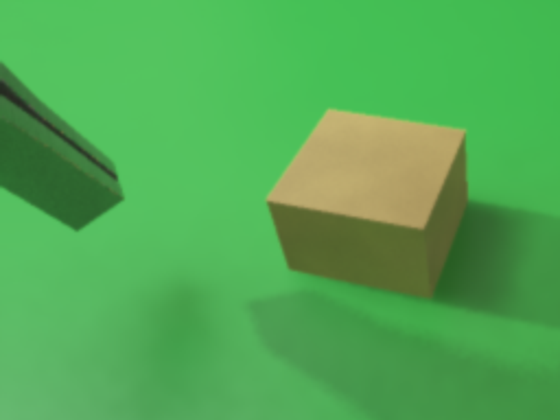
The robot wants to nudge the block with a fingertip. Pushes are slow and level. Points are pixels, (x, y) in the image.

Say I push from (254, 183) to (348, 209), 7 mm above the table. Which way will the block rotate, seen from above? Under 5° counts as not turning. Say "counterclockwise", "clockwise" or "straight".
straight
